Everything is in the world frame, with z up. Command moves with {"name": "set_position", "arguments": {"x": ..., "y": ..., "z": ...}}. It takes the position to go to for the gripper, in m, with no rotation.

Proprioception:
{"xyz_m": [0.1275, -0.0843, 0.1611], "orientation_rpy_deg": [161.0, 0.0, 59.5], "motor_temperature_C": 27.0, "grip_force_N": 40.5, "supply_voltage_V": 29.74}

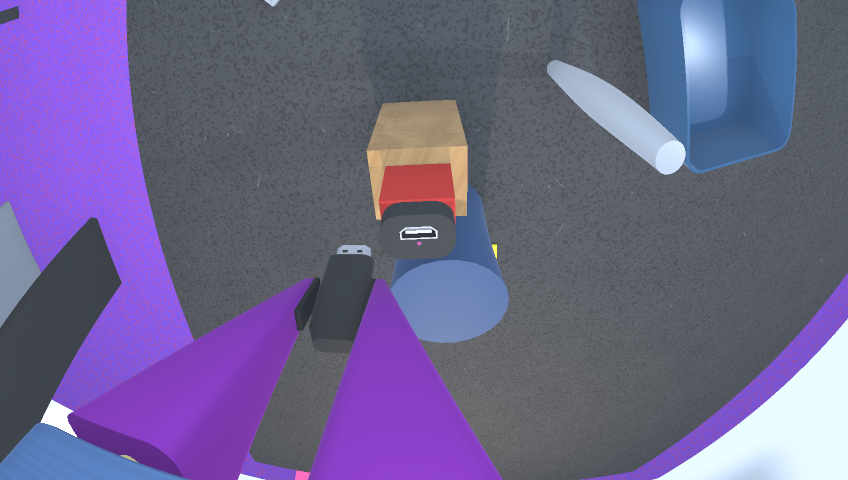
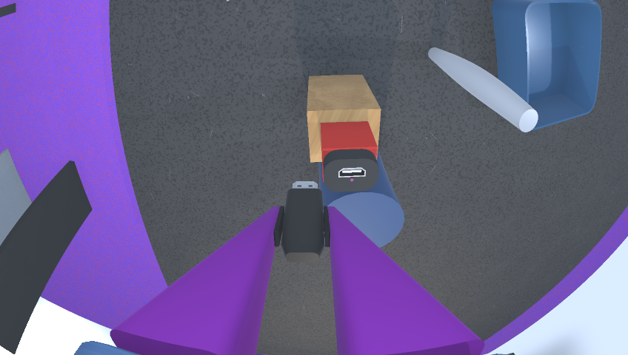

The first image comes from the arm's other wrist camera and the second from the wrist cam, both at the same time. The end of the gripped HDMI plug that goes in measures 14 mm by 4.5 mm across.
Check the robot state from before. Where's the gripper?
[0.1275, -0.0843, 0.1611]

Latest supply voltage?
29.74 V
